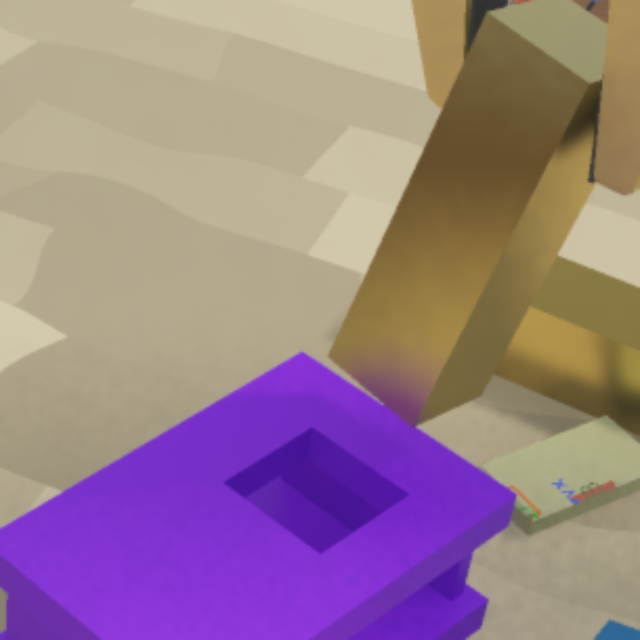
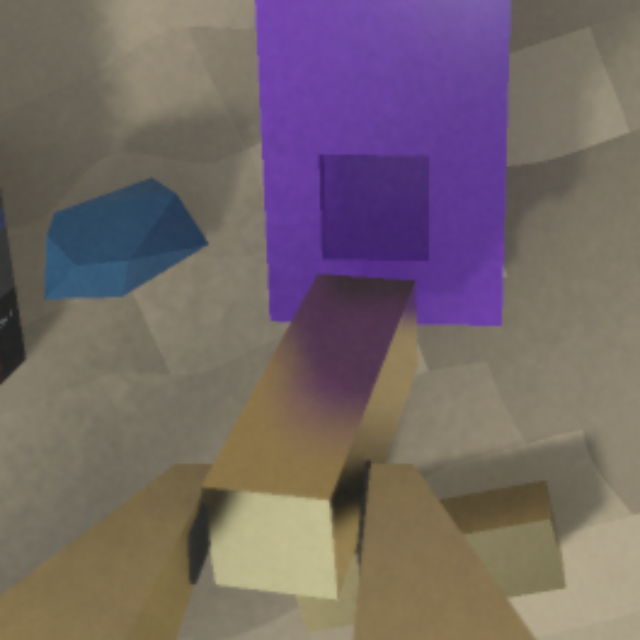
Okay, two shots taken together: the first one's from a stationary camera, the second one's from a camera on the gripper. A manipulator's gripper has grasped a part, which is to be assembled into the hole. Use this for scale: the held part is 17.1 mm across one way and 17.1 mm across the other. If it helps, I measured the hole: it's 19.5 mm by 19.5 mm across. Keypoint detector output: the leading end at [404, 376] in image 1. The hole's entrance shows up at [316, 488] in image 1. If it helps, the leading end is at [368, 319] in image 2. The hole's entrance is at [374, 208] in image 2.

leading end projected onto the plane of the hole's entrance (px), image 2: [374, 296]

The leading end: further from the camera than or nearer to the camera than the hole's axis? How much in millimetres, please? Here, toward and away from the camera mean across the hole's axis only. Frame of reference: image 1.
further, 14 mm

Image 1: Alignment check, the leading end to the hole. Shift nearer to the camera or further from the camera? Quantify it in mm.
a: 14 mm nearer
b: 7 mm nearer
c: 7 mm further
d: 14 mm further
a
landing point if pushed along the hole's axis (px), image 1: [391, 441]
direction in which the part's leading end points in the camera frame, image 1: [-0.26, 0.73, 0.64]
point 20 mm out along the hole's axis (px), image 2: [363, 239]

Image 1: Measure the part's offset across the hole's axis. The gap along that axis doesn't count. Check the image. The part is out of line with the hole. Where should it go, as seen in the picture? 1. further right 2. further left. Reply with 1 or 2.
2
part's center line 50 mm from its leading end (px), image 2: [287, 506]
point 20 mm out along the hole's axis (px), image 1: [334, 384]
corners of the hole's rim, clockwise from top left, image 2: [318, 154], [428, 155], [428, 261], [322, 259]

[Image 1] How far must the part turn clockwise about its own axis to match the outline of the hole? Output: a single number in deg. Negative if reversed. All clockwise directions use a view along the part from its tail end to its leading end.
0

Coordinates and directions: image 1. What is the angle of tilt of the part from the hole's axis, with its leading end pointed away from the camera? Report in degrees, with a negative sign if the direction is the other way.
-5

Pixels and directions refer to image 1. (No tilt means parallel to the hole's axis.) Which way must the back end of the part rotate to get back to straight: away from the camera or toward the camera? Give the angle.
Toward the camera, 5°
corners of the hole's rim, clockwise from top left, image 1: [222, 482], [312, 427], [409, 494], [320, 554]
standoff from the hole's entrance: 13 mm
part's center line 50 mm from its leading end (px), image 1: [549, 87]

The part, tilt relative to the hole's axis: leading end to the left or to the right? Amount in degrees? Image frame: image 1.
left, 13°
